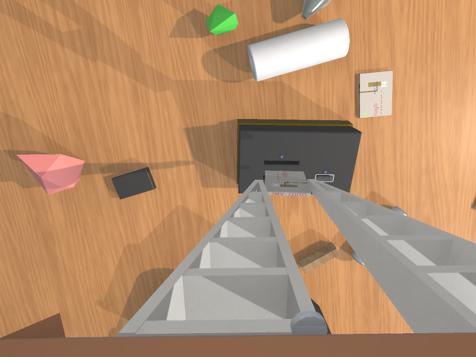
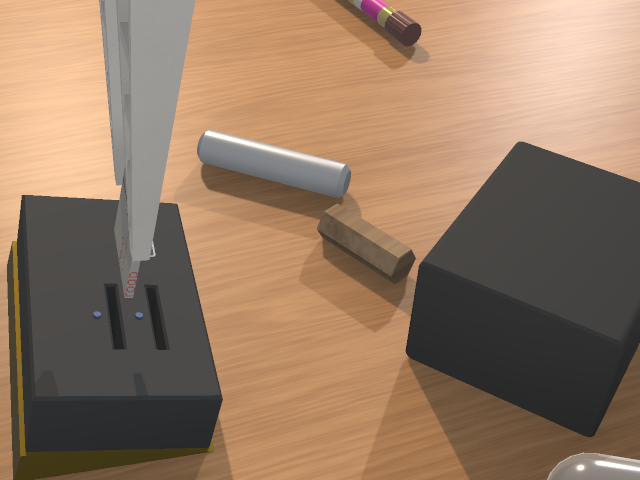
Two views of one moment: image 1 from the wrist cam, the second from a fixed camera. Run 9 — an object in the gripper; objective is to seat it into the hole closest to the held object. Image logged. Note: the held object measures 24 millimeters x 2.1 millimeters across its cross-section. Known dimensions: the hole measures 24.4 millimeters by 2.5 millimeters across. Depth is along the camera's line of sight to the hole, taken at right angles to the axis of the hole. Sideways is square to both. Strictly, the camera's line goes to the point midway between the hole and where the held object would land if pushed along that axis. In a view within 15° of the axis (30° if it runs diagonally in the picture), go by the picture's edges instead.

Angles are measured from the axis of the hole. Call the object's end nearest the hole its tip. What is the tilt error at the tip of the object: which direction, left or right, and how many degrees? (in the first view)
Right, 4.9°

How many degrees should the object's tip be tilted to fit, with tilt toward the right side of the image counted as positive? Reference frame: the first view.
-4.9°

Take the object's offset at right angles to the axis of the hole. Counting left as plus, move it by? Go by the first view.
-0.7 mm

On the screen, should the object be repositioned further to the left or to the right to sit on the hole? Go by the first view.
It should be repositioned further to the right.

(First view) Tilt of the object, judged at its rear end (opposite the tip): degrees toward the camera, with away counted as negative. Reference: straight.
3.8°

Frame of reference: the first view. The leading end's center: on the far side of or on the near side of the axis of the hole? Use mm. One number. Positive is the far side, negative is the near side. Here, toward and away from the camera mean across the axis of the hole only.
-1.0

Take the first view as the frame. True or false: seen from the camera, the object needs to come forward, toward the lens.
False

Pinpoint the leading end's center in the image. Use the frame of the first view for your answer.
x=284, y=172

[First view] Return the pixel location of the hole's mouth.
x=281, y=162

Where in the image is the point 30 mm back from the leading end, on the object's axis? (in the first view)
x=287, y=192

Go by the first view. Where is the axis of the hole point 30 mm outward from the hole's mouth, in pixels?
x=288, y=180

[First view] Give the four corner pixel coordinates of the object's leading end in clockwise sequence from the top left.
x=265, y=170, x=303, y=171, x=303, y=174, x=265, y=173

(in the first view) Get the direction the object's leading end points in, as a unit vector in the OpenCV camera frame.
[0.10, -0.38, 0.92]

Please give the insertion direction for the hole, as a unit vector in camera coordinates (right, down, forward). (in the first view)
[0.00, -0.40, 0.92]

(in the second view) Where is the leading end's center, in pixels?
x=123, y=263

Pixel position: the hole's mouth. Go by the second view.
x=115, y=315

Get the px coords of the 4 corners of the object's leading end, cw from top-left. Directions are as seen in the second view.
x=113, y=230, x=121, y=230, x=132, y=298, x=124, y=298

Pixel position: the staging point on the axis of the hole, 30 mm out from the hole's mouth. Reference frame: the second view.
x=131, y=227

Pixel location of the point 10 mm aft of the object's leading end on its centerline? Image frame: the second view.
x=128, y=235

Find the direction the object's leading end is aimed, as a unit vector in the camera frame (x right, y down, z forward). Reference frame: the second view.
[-0.25, 0.71, 0.66]

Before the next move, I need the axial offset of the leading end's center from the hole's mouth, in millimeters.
19.1 mm

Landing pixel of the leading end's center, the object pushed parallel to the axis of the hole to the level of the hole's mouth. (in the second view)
x=113, y=318

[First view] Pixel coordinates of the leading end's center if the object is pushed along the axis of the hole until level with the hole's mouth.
x=279, y=162
